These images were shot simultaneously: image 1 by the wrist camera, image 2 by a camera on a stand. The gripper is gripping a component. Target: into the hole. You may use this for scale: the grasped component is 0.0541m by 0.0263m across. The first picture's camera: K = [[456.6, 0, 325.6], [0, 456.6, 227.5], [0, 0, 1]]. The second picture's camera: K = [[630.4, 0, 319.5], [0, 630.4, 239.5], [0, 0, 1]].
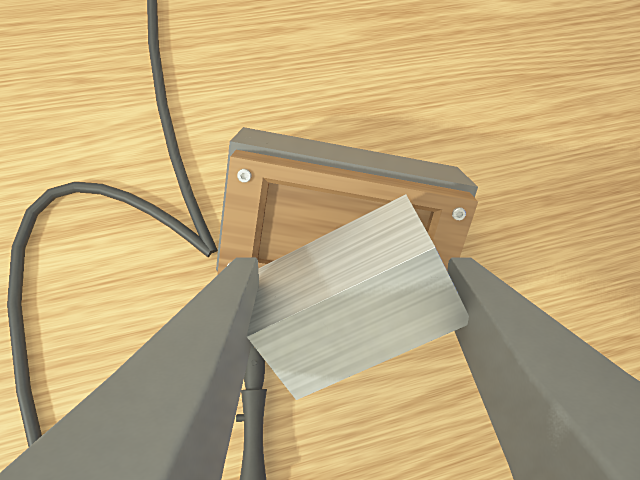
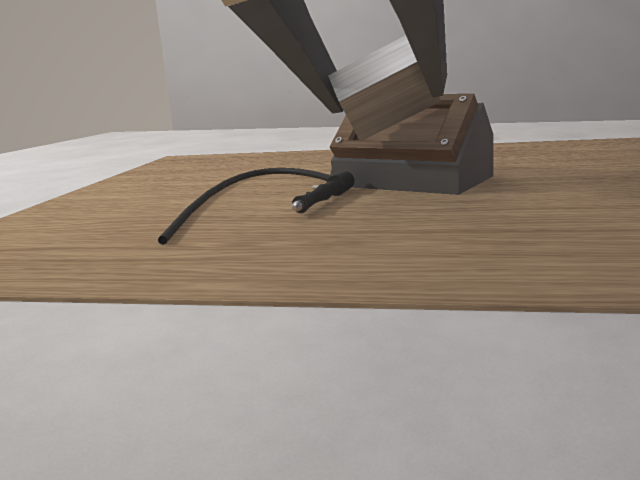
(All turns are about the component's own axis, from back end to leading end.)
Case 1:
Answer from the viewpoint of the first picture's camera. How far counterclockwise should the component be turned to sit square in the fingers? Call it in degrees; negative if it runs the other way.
-28
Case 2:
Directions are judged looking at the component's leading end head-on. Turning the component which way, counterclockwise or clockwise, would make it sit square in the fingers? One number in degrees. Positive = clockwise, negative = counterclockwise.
-28
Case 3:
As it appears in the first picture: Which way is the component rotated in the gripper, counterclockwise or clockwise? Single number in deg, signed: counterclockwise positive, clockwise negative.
28
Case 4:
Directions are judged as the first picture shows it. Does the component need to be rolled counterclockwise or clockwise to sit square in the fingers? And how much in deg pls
Clockwise, 28°
